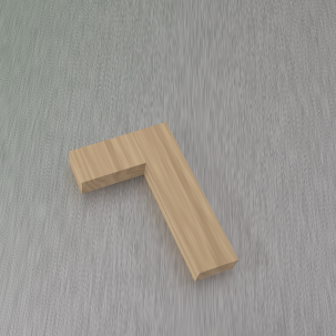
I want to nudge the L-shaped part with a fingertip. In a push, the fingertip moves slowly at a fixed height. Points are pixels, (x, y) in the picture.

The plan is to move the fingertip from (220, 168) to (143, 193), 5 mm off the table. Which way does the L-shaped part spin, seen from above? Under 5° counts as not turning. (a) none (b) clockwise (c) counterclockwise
a
